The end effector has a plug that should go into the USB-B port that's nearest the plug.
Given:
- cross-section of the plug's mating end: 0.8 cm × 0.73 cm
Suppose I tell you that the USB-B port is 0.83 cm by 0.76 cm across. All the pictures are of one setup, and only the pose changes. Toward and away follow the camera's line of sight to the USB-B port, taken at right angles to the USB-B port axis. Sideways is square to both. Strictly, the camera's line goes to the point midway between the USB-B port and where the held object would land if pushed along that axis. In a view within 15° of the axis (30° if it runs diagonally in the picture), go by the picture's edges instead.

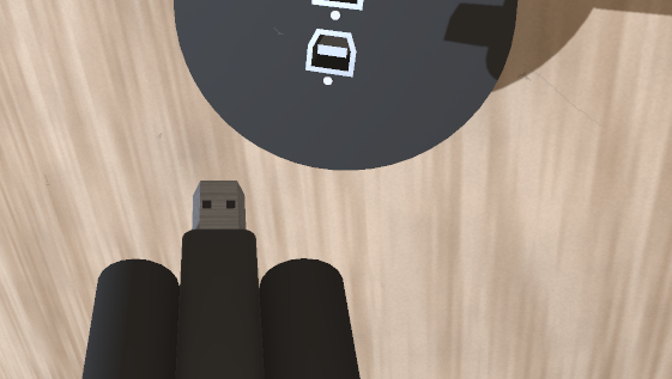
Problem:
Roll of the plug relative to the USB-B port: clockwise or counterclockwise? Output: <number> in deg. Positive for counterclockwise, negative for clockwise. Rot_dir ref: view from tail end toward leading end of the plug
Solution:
0
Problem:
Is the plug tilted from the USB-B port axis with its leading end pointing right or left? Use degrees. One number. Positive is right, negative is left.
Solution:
-21
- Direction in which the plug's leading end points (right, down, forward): [0.04, -0.69, 0.72]

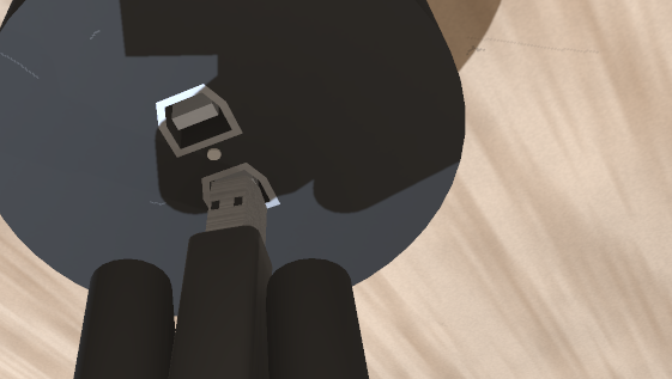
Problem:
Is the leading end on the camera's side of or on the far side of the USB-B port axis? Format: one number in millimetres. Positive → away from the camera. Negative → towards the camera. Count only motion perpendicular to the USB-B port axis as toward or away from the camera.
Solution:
0.0
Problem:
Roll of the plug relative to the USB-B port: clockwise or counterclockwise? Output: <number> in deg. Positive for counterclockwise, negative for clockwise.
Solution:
-7
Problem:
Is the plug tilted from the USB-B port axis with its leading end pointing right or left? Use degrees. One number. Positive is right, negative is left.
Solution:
5
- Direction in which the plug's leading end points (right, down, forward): [0.12, -0.71, 0.70]

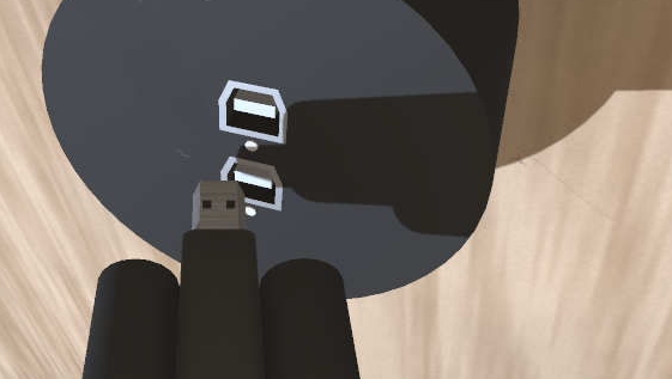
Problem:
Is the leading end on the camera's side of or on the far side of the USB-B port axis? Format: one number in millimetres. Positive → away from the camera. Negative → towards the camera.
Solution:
-2.0
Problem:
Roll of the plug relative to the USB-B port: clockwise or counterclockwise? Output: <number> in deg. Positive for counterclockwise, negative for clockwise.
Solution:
0
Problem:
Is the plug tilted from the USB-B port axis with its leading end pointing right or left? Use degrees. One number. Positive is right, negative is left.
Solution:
-17
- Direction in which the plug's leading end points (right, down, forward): [0.04, -0.69, 0.72]

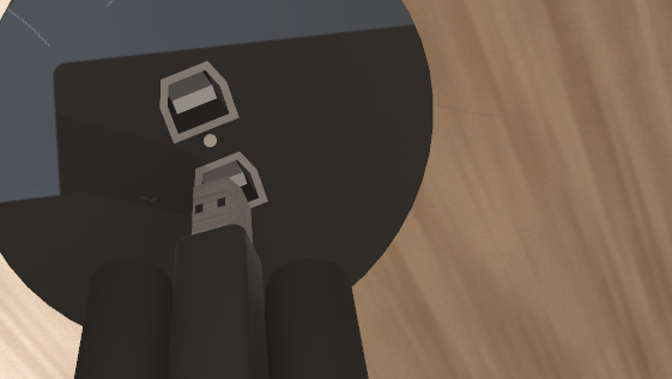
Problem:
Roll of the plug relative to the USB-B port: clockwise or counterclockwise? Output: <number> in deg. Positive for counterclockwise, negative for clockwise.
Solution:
3
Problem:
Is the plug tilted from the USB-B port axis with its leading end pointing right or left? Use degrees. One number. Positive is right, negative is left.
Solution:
16
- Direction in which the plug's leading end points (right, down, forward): [0.04, -0.69, 0.72]
